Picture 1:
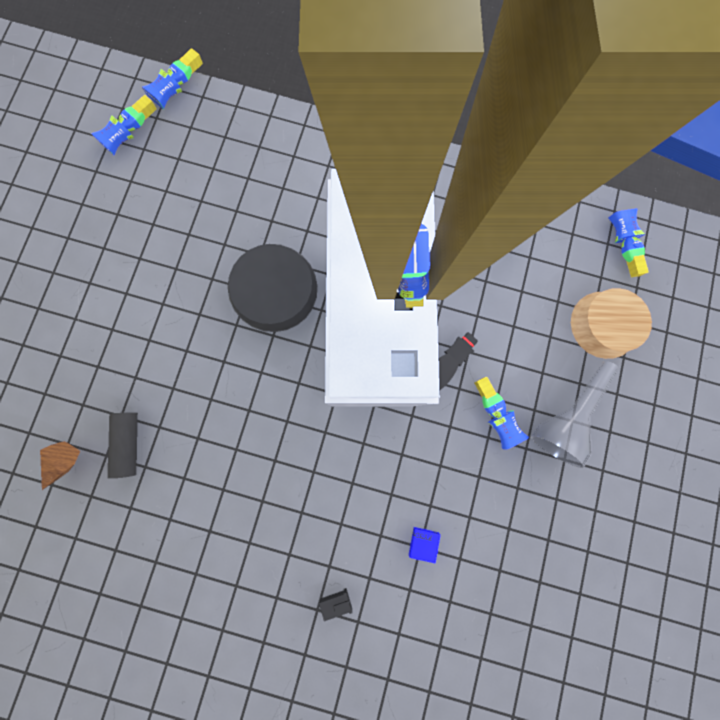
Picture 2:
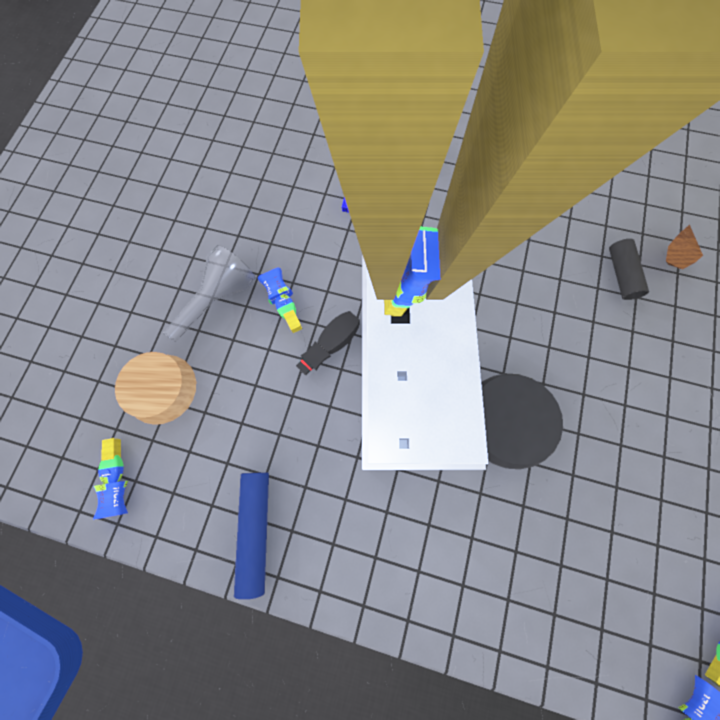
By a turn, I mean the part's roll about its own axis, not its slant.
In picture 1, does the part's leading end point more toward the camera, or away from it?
away
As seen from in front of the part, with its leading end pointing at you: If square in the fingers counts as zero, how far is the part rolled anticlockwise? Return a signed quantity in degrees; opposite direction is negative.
0
